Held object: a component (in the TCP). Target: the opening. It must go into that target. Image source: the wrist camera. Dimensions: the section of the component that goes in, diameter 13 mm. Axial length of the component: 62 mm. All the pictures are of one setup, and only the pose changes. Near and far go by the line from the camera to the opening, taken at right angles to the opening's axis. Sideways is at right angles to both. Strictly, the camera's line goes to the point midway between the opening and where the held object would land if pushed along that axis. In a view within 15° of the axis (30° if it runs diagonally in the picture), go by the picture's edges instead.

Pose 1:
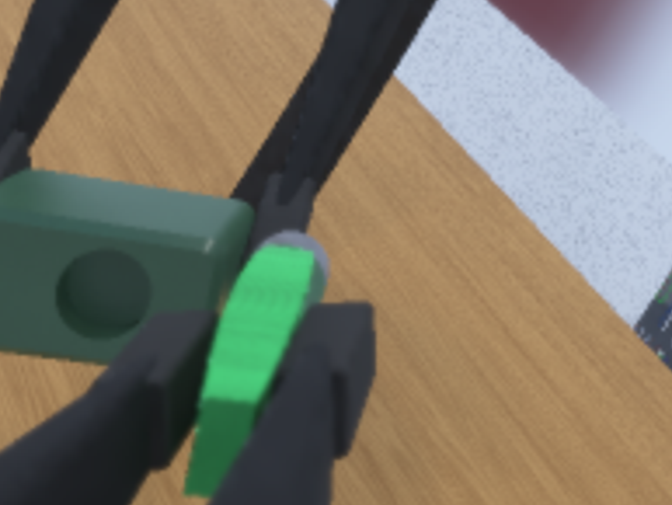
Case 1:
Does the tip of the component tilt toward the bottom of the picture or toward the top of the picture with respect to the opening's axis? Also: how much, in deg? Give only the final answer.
0 deg
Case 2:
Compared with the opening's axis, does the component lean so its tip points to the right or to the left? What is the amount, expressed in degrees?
2 deg left
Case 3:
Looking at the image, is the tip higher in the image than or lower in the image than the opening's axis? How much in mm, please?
3.0 mm higher

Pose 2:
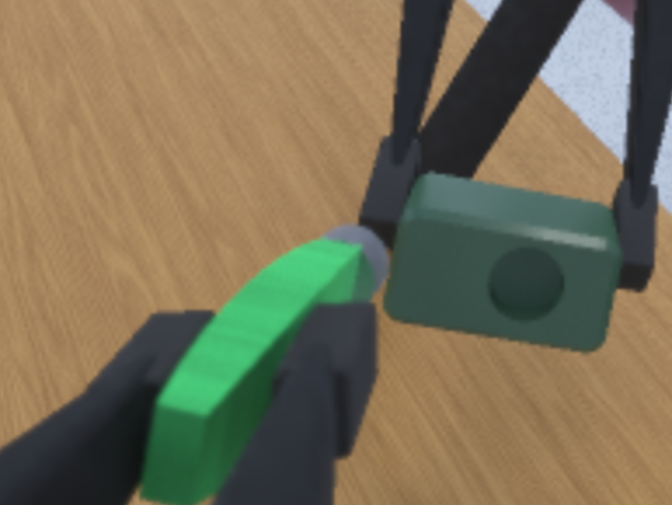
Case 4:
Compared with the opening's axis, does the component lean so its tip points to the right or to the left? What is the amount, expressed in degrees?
8 deg right
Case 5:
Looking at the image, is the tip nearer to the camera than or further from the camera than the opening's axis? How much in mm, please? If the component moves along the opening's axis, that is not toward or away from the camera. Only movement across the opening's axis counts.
8.1 mm nearer

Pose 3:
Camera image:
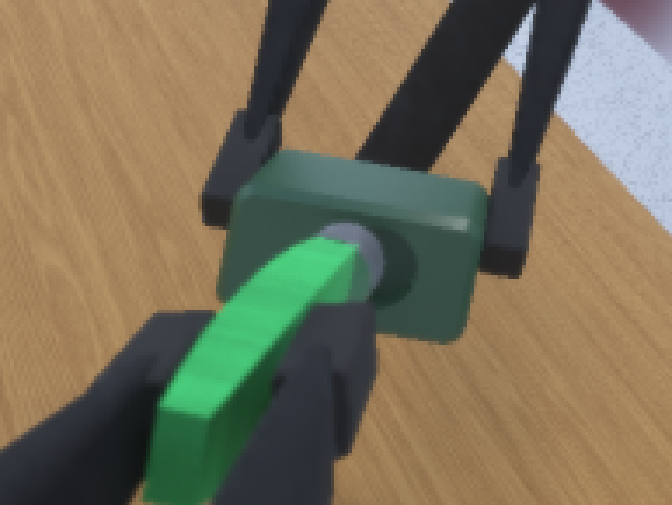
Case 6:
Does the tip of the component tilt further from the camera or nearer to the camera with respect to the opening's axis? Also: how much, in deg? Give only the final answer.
3 deg nearer
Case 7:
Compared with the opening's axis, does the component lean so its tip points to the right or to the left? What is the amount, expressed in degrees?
6 deg right
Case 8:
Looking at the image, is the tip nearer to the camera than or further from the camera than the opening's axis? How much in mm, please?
3.6 mm nearer

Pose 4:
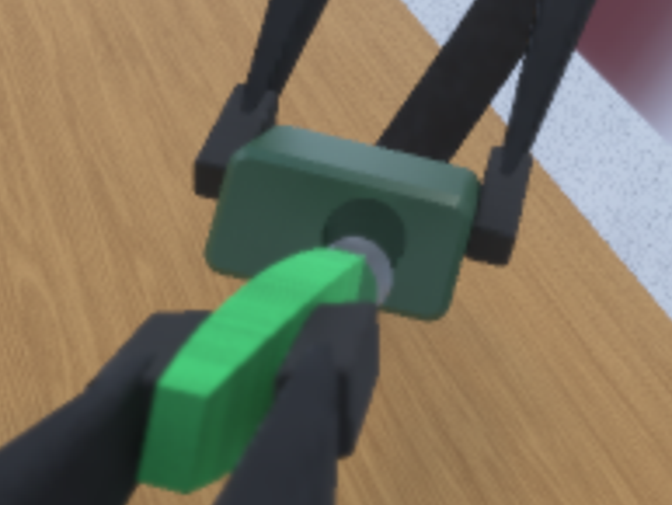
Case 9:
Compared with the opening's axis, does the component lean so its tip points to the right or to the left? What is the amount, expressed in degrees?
8 deg right
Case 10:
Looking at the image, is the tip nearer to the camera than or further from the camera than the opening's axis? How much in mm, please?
2.2 mm further

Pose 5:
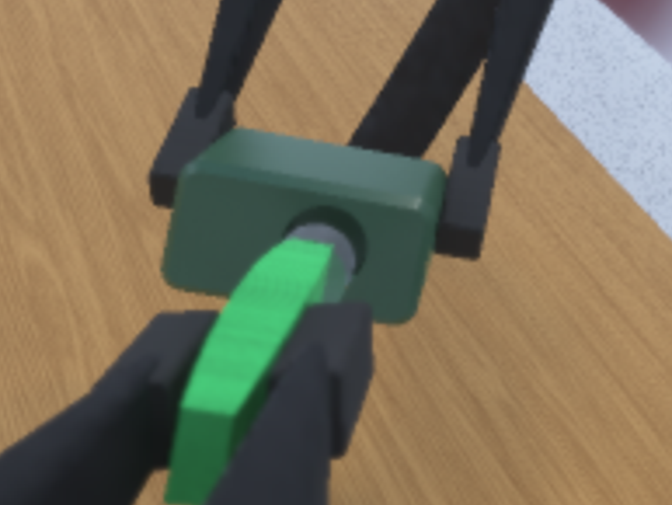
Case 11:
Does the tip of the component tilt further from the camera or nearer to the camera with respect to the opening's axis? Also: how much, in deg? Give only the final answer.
0 deg
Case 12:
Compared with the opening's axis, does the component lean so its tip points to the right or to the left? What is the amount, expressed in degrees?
0 deg
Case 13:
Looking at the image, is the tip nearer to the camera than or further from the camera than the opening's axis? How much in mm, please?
0.0 mm
